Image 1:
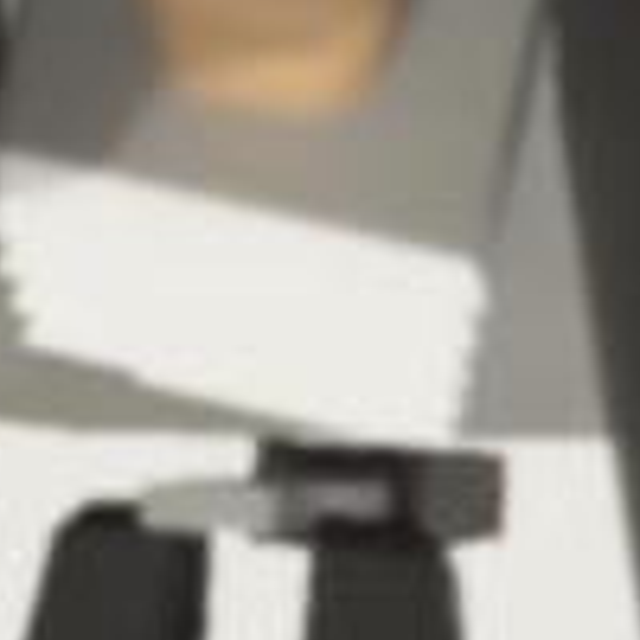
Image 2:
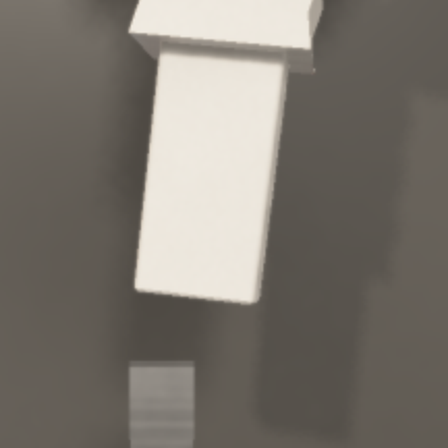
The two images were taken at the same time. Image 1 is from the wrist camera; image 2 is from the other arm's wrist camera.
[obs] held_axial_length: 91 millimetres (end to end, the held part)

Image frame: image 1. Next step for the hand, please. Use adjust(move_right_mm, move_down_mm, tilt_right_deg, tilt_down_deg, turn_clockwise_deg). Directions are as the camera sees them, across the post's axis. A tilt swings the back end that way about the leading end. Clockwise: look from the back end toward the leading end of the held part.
adjust(-4.3, 8.2, -7, 9, -9)
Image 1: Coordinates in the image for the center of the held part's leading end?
[285, 325]
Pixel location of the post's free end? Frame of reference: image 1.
[207, 507]
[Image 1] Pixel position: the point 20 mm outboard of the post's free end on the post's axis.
[135, 512]
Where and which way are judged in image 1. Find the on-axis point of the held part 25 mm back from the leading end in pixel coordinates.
[282, 200]
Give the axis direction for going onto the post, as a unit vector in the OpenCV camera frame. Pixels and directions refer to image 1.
[0.15, 0.19, 0.97]
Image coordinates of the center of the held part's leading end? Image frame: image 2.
[197, 296]
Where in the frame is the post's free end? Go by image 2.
[161, 364]
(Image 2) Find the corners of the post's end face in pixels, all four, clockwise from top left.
[129, 361], [193, 361], [194, 367], [129, 367]
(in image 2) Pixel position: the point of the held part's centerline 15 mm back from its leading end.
[215, 148]
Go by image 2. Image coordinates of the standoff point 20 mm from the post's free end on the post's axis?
[161, 154]
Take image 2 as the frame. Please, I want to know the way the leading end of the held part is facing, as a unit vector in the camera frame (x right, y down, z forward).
[-0.11, 0.98, 0.18]
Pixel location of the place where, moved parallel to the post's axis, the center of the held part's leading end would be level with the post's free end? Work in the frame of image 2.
[197, 342]
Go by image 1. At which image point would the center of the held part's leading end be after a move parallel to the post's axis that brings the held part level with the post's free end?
[298, 328]
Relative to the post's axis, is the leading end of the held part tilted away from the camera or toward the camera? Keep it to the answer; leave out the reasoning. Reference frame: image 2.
toward
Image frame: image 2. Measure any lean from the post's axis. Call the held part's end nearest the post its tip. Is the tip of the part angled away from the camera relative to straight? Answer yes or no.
no
